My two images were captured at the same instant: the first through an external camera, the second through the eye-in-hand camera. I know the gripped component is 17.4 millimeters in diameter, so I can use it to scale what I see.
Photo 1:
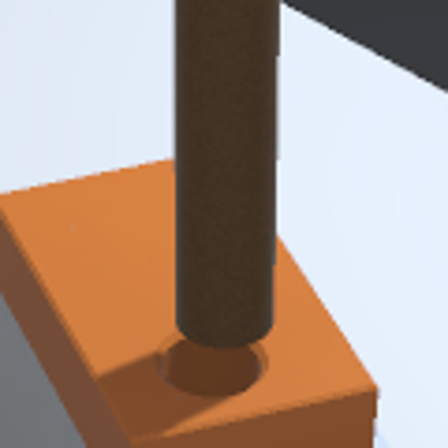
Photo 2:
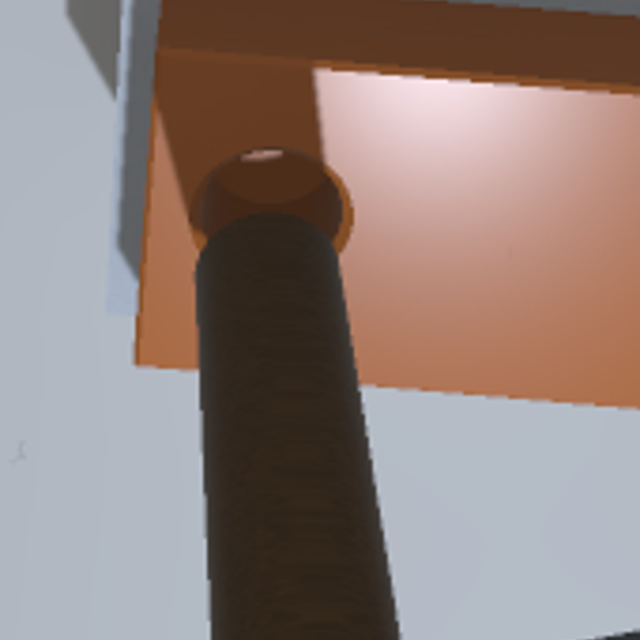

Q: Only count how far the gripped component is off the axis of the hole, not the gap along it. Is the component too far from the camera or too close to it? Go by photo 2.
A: Too far from the camera, by 1.9 mm.

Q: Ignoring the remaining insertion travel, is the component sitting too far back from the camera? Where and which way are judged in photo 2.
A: Yes.

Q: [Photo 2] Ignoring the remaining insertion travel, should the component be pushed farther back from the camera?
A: No.

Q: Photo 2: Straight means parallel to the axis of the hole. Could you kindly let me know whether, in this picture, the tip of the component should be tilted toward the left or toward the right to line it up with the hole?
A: The tip should be tilted toward the right.
